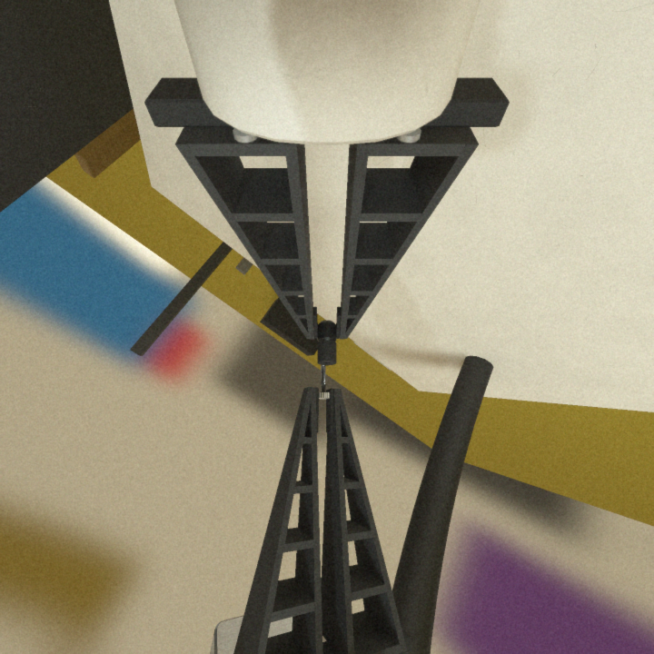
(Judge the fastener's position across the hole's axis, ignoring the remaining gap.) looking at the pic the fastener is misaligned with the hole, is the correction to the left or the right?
to the right
